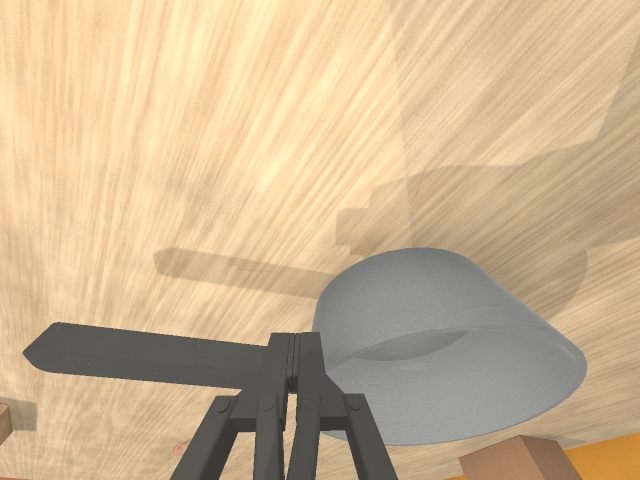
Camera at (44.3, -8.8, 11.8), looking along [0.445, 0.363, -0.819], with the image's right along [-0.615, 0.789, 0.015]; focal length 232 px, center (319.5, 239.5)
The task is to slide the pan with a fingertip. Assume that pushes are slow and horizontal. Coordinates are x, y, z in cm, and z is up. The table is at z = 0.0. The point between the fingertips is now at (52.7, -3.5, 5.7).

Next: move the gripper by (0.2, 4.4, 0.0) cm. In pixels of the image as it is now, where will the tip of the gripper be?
(362, 370)

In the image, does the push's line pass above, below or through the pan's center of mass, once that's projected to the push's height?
Through it

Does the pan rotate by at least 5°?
No.

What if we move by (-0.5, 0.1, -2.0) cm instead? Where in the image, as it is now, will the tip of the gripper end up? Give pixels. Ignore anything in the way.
(305, 302)

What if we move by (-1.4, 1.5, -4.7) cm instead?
(334, 268)

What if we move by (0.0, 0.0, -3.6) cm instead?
(300, 283)

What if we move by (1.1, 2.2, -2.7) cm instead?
(318, 320)

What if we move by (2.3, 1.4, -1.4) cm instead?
(295, 344)

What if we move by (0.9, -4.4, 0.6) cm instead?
(188, 329)
